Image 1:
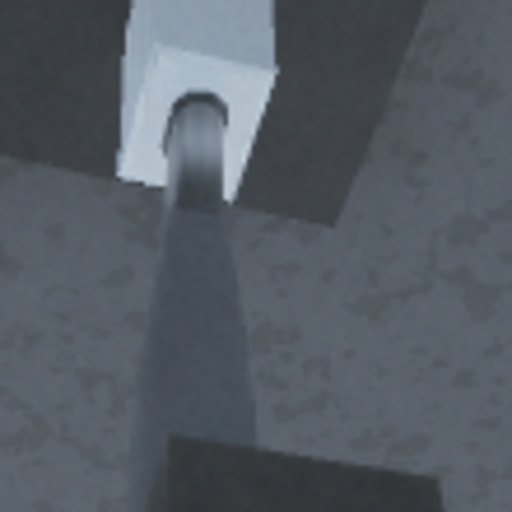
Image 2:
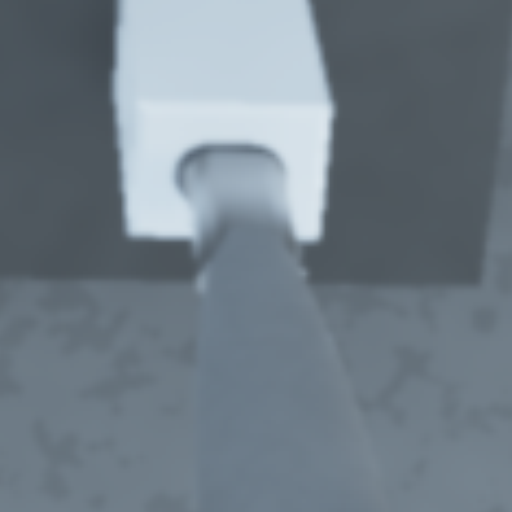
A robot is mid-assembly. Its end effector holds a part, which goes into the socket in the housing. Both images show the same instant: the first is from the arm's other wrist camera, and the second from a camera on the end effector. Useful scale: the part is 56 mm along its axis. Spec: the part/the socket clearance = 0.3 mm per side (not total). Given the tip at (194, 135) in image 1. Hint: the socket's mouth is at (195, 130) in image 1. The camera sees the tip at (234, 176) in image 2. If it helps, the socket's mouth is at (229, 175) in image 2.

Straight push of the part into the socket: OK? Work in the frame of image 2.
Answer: Yes. It's lined up and straight, so guide it straight in.
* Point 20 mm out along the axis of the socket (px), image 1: (195, 383)
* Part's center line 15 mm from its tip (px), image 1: (193, 318)
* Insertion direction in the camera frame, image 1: [-0.01, -0.78, 0.62]
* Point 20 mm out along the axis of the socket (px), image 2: (267, 414)
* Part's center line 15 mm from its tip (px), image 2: (263, 351)
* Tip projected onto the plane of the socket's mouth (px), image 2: (234, 174)
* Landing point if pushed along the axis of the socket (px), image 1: (194, 133)
